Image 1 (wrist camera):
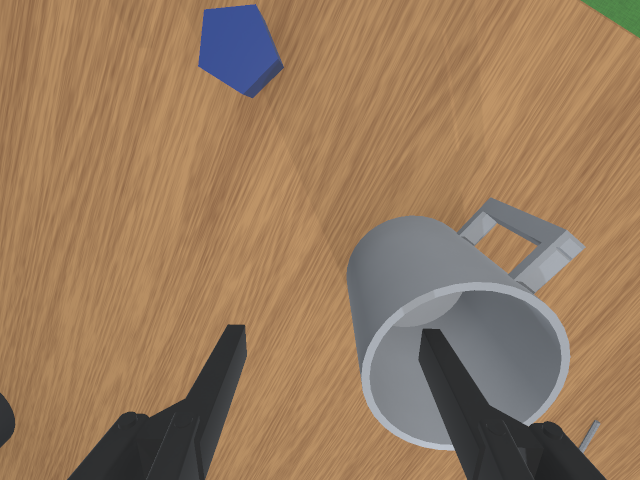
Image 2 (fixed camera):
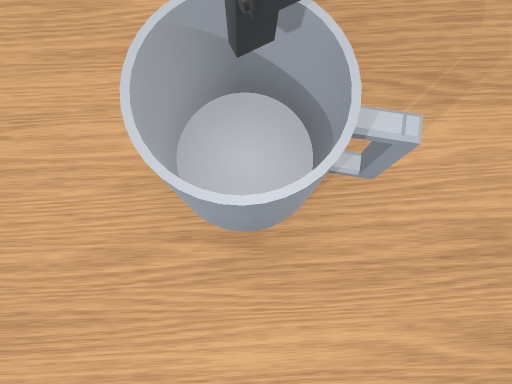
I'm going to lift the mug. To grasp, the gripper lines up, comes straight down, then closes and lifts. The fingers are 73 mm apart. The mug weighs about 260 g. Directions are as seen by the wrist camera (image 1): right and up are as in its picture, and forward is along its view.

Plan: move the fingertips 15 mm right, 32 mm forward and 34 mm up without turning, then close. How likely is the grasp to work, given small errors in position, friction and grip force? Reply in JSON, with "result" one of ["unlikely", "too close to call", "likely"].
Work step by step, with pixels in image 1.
Open fingertips: (288, 256) and (430, 259)
Their height above the table: 55 mm
Way in: a finger hits the mug at (474, 283).
Answer: {"result": "unlikely"}

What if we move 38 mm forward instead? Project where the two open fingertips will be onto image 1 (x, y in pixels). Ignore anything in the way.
(261, 319) and (398, 322)

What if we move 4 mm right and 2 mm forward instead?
(257, 339) and (429, 343)

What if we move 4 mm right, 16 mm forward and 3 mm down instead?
(262, 337) and (419, 341)

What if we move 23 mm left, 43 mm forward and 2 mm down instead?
(221, 320) and (354, 323)
